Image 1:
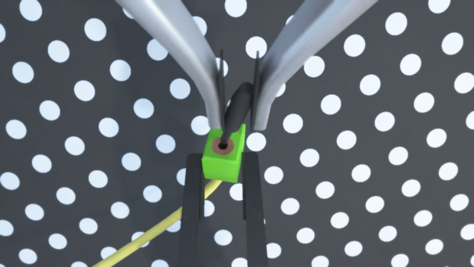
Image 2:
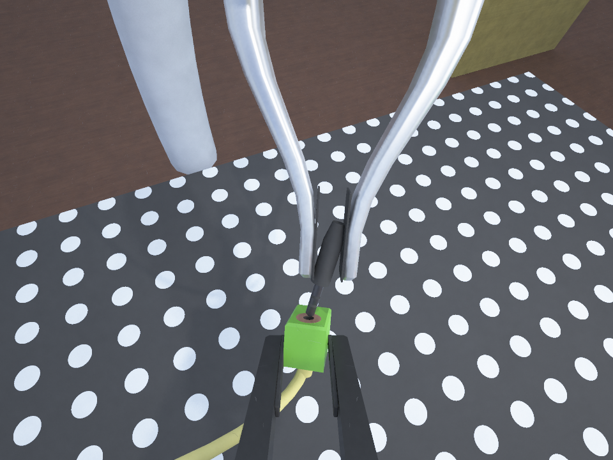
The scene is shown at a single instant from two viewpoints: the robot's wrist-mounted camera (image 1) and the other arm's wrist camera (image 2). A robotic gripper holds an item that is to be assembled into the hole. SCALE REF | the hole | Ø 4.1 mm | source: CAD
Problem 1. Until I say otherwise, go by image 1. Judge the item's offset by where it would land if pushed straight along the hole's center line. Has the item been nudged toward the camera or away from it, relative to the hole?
Away from it

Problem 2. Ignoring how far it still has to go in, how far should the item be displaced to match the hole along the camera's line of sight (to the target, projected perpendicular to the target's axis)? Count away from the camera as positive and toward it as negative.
-2.2 mm

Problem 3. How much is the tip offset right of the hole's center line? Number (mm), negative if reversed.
0.5

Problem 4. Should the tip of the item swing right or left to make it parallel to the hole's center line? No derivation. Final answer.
right

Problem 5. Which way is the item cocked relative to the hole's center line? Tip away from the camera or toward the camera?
away

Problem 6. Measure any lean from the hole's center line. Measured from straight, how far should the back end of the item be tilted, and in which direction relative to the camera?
11°, away from the camera
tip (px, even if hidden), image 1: (223, 140)
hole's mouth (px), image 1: (222, 145)
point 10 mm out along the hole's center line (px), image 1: (222, 130)
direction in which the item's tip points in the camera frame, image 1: [-0.23, 0.44, 0.87]
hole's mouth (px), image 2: (308, 317)
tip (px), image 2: (309, 314)
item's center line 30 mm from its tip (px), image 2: (332, 242)
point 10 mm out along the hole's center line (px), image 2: (310, 291)
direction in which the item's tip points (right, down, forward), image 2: [-0.27, 0.93, 0.26]
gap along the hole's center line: 0.5 mm
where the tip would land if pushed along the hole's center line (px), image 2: (309, 315)
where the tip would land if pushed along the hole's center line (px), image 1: (223, 141)
